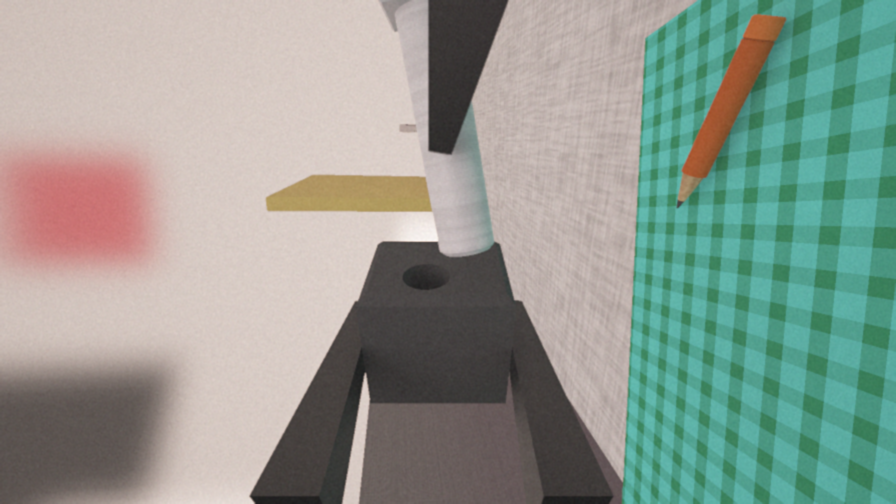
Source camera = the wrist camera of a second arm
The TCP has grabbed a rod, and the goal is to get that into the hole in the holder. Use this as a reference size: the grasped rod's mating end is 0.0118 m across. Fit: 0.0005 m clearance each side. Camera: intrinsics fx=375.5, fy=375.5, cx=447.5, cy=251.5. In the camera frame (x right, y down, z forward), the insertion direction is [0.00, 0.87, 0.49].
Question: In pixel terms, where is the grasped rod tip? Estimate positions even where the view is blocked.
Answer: (467, 250)

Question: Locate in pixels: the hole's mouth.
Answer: (426, 276)

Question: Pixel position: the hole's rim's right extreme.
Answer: (450, 276)

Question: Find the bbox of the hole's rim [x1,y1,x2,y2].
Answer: [402, 264, 450, 289]

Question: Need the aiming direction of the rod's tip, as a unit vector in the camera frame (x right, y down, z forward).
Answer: [0.18, 0.96, 0.21]

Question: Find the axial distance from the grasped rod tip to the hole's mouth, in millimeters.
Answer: 15

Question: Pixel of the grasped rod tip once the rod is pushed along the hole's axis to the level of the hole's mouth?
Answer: (466, 307)

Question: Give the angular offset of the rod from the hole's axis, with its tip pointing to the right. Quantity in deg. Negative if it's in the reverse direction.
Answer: 10

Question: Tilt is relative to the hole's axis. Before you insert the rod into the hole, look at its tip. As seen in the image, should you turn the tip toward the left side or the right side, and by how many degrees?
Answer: The left side, 10 degrees

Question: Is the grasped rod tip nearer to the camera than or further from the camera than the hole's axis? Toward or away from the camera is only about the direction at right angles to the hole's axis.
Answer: nearer

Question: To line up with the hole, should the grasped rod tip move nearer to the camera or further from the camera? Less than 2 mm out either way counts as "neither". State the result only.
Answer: further

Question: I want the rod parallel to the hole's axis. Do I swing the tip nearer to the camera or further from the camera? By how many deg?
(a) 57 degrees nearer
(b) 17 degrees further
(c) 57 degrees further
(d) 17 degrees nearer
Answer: b
